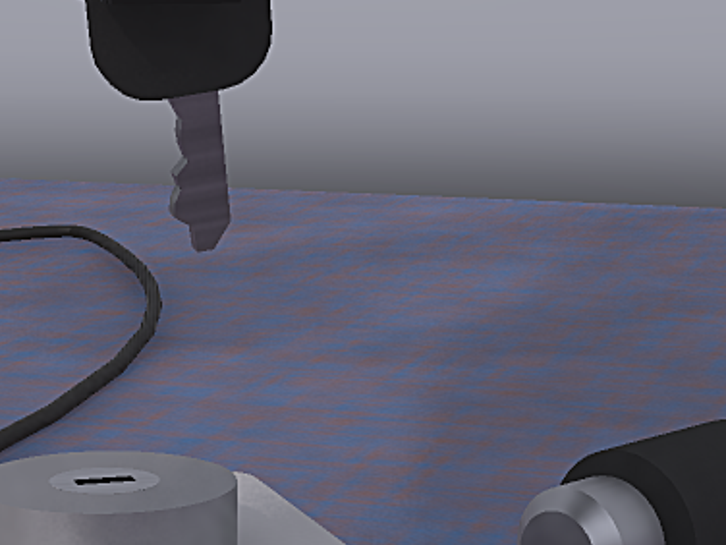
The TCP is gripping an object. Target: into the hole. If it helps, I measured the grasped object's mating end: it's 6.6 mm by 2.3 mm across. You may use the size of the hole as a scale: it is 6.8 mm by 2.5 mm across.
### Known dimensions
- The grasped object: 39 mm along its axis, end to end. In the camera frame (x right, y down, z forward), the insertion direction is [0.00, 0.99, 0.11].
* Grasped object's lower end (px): [202, 247]
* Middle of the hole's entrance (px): [104, 480]
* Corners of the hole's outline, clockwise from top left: [72, 480], [130, 476], [136, 481], [78, 485]
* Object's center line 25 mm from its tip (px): [181, 37]
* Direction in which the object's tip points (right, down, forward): [0.09, 0.95, 0.31]
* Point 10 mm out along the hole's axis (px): [104, 394]
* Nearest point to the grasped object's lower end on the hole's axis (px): [103, 252]
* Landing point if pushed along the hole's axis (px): [203, 473]
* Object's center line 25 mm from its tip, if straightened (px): [202, 29]
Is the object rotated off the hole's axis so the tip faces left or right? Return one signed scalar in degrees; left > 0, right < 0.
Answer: -6
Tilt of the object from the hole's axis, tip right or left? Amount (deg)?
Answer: Right, 6 deg
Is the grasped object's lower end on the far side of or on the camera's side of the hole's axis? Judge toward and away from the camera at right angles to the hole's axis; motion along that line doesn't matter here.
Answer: Far side
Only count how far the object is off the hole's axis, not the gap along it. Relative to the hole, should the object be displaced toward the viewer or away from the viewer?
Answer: Toward the viewer
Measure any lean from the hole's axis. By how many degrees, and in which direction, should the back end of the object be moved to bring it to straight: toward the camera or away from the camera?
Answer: 12°, away from the camera
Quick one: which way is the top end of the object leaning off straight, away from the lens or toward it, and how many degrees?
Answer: Toward the lens, 12°
